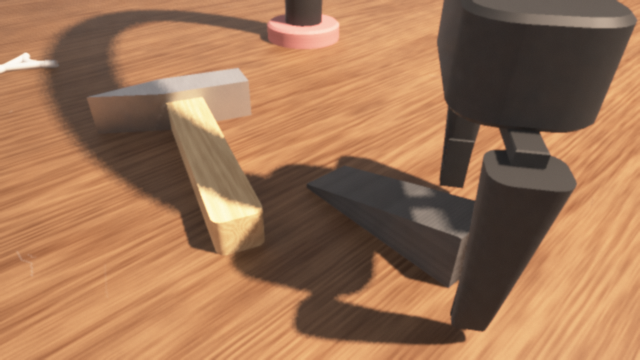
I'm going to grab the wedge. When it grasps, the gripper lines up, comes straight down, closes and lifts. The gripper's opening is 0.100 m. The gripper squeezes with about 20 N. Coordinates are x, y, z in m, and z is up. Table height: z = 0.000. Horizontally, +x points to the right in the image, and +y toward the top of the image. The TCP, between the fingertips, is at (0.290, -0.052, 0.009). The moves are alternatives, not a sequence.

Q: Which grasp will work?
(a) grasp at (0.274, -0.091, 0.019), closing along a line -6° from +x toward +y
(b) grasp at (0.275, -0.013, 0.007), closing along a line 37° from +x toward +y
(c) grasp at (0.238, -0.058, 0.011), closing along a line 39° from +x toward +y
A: (b)

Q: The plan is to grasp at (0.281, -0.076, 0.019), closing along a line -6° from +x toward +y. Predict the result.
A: A finger catches its edge, and pushes it aside.

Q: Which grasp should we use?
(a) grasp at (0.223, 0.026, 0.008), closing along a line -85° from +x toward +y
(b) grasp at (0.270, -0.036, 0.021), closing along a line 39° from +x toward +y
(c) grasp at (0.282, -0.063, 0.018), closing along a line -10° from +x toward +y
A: (b)

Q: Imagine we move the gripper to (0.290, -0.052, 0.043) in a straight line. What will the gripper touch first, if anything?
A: Nothing

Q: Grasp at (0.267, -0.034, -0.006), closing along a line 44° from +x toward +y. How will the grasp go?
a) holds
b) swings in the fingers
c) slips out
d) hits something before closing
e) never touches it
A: d

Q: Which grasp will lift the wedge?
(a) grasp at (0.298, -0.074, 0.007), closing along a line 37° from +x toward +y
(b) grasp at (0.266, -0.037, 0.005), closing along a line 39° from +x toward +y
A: (b)

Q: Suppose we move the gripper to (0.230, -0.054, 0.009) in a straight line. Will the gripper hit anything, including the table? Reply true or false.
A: true

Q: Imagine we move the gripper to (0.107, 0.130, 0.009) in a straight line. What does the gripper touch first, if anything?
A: The hammer

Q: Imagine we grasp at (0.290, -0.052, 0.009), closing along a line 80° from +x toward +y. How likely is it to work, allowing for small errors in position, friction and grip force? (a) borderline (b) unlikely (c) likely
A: a
